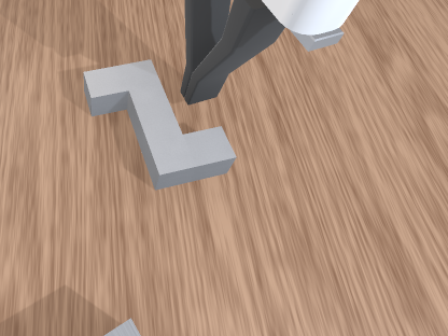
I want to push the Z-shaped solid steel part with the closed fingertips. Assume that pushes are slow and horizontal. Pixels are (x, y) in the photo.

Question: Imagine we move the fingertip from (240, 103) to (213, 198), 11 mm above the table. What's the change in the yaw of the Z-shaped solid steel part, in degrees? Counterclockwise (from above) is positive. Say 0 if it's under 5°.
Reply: -26
